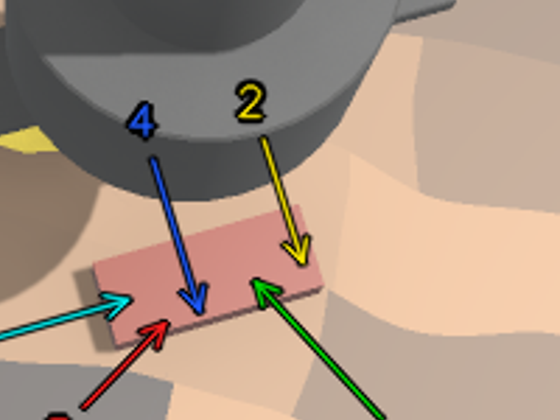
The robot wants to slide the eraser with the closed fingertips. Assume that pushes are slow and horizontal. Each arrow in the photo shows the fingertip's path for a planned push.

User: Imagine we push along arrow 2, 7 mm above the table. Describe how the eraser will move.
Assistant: It slides, and turns clockwise by about 25° (seen from above).
